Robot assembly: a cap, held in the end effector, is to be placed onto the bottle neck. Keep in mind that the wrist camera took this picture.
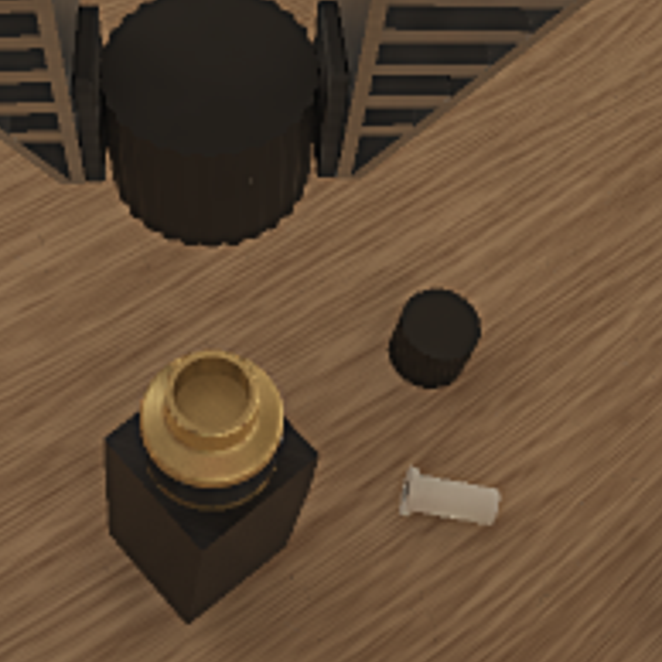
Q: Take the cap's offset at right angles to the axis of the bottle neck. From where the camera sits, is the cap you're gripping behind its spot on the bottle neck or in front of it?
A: In front
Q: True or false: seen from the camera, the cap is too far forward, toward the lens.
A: True
